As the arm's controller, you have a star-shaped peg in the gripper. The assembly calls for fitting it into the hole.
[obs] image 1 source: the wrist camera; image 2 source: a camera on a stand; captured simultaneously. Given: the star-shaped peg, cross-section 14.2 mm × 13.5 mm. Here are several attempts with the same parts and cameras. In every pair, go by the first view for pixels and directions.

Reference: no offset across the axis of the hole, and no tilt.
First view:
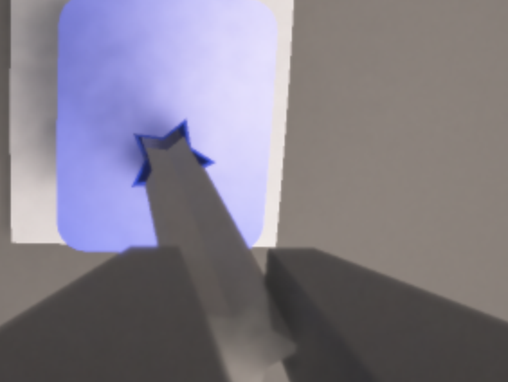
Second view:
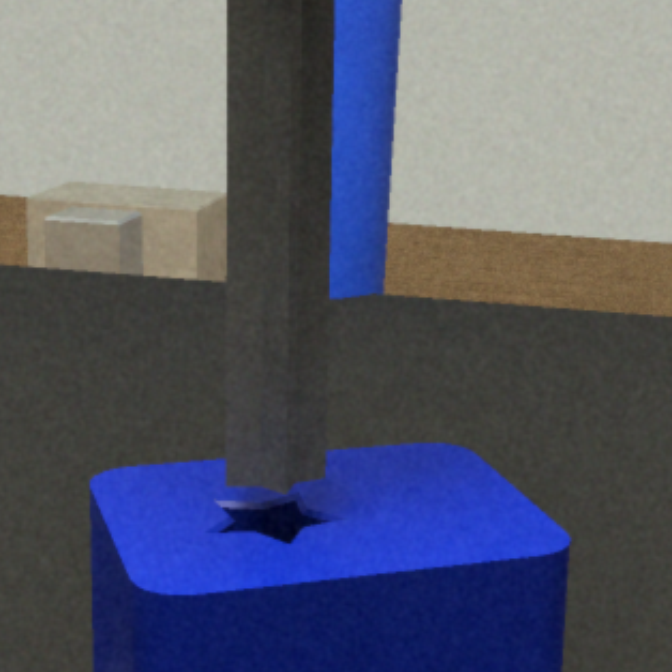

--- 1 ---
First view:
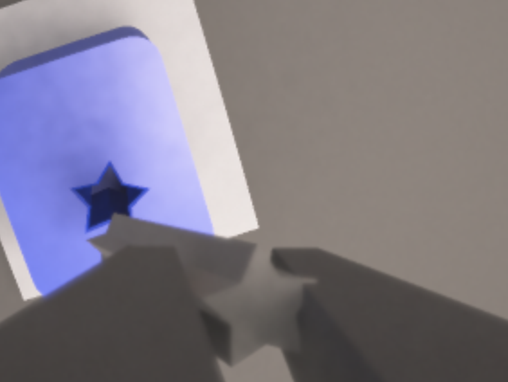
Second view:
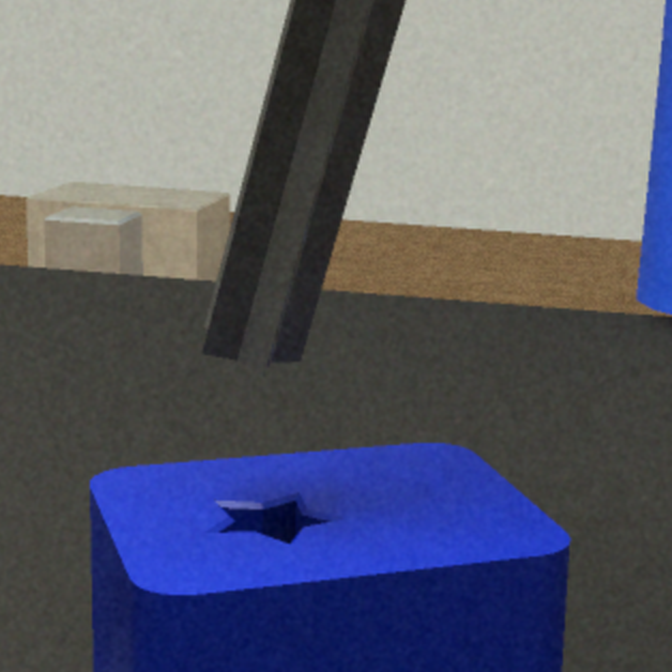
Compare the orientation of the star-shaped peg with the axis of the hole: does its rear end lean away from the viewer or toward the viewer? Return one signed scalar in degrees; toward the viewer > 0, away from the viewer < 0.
14

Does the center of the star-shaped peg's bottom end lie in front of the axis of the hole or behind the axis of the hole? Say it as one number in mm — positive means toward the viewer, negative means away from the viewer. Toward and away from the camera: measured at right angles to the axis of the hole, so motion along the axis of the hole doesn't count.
-3.6

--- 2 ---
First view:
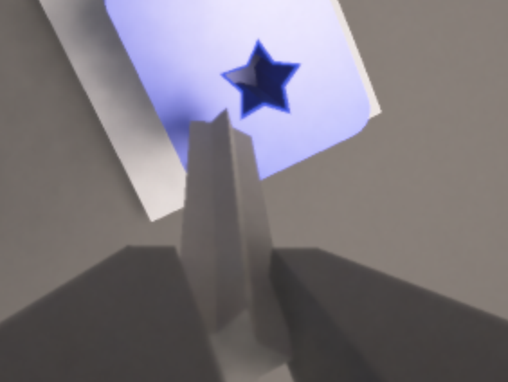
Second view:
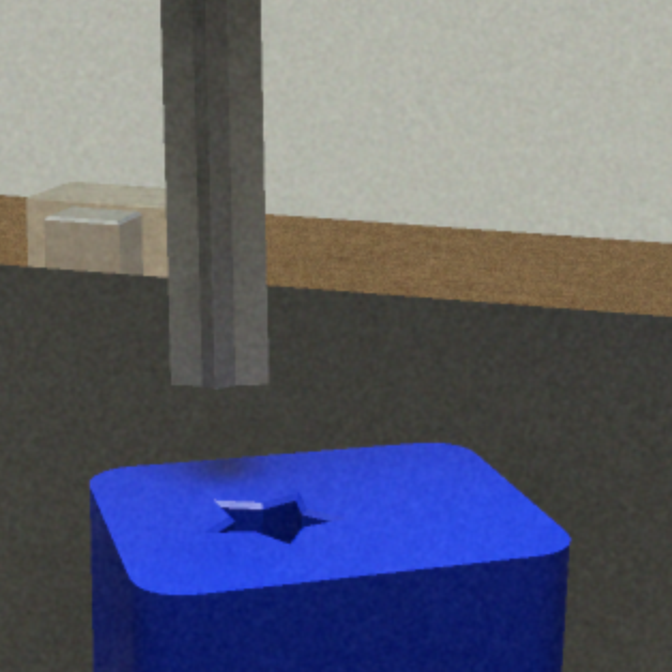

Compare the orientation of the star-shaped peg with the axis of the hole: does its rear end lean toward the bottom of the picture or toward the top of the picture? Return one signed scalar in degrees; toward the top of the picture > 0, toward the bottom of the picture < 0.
-3

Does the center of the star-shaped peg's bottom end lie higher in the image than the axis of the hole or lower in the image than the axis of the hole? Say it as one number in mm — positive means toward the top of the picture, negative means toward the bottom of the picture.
-10.1

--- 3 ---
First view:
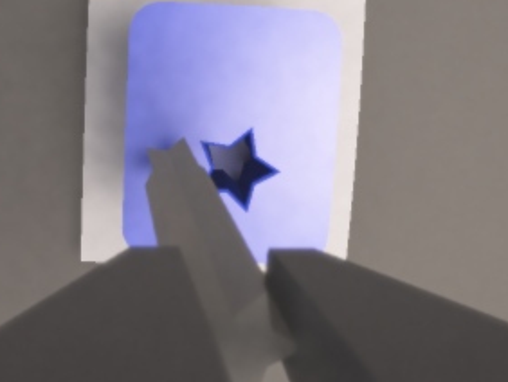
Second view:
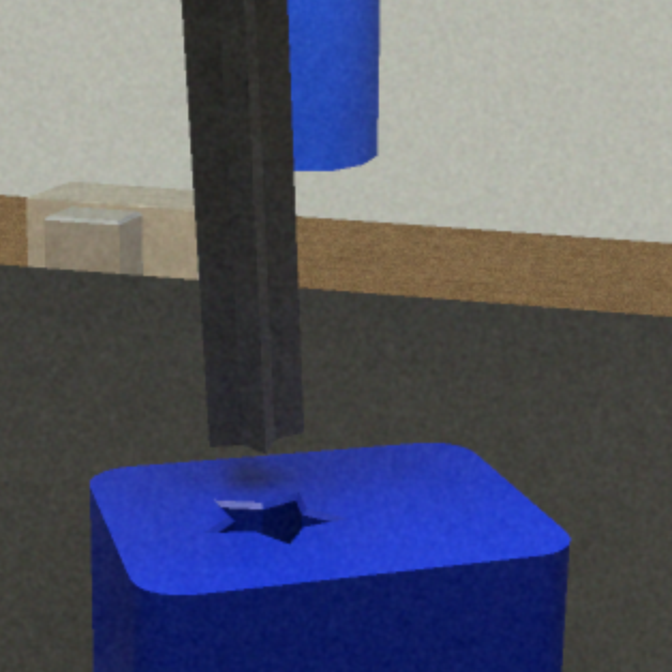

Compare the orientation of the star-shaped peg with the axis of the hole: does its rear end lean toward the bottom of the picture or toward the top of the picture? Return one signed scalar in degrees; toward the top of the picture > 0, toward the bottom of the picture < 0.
-5

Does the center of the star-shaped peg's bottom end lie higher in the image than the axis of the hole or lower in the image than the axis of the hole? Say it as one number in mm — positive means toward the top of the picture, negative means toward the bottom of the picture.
1.5

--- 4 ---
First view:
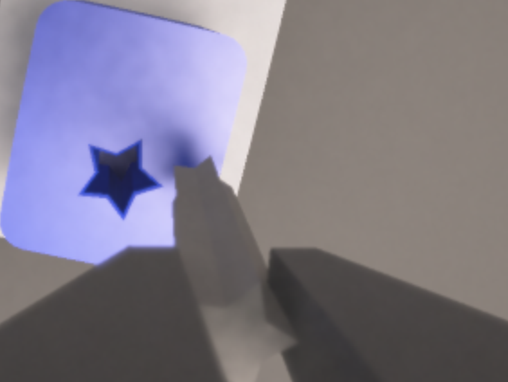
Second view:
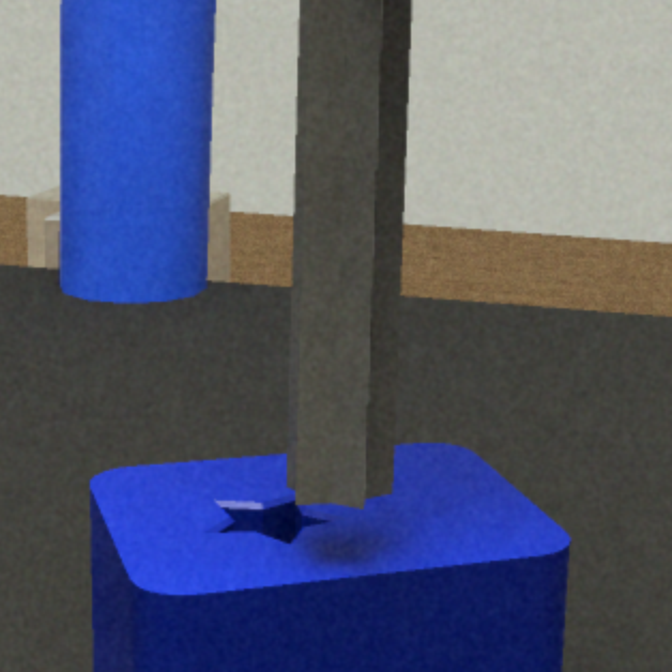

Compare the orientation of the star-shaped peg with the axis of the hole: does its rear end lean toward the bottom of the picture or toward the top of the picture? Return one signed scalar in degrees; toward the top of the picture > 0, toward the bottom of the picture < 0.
3

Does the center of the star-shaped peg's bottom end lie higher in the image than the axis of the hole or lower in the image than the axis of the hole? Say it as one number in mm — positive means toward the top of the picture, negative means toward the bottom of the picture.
0.2
